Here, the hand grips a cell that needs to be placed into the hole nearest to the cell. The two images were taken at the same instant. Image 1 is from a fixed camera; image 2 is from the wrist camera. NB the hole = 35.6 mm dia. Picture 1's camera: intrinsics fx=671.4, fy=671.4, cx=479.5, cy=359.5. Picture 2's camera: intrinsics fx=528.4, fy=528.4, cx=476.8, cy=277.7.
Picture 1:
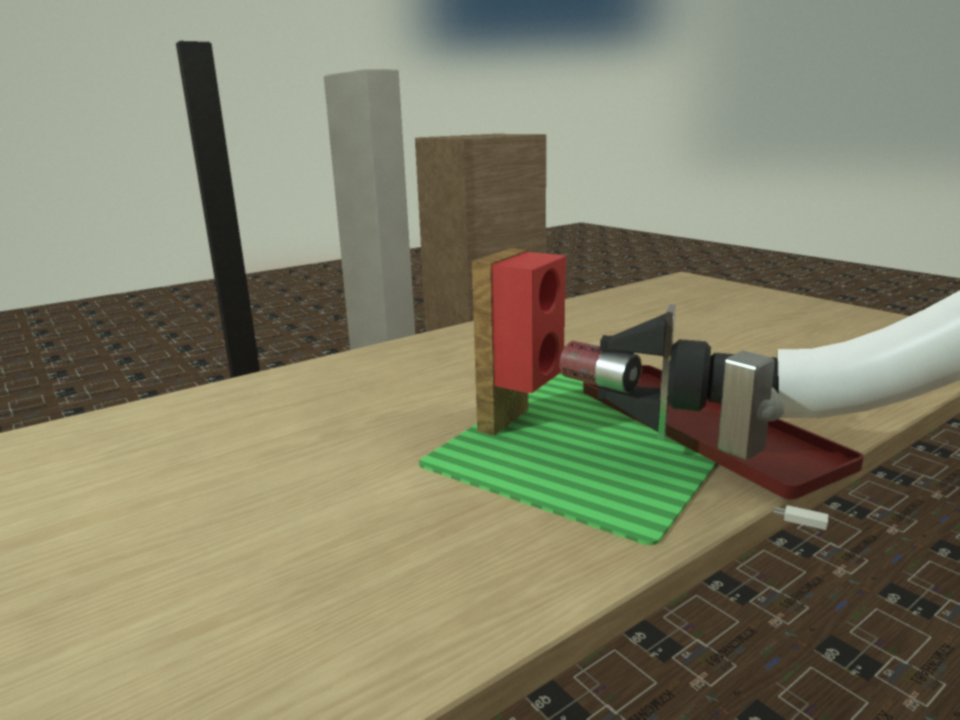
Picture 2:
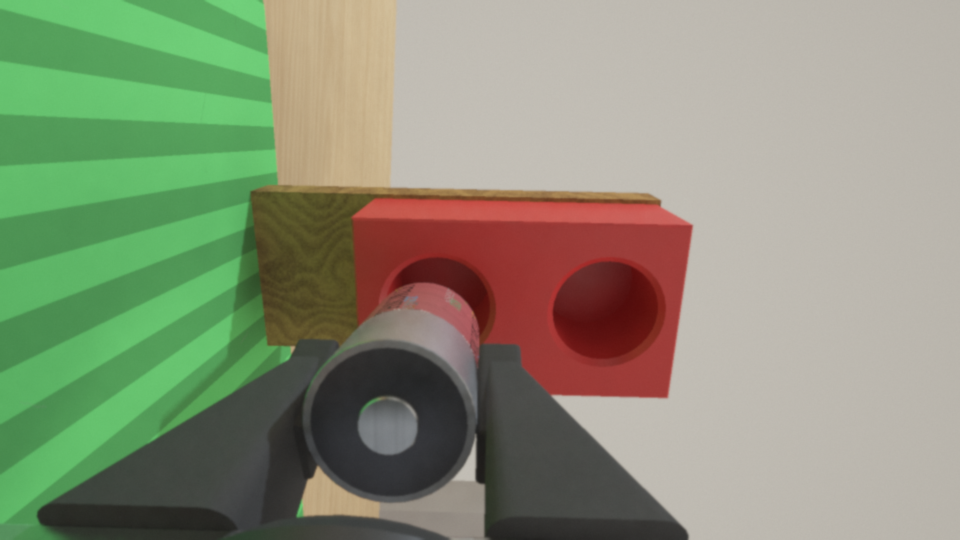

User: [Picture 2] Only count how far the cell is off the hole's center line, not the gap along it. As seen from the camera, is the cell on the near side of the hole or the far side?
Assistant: far
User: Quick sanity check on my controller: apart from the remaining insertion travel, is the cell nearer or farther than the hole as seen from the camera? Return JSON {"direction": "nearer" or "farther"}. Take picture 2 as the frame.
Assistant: {"direction": "farther"}
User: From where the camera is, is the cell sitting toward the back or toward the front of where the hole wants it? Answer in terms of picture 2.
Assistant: back
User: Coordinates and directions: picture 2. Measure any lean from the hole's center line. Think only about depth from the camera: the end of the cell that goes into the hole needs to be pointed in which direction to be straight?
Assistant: Toward the camera
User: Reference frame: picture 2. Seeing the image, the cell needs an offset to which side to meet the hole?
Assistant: The right
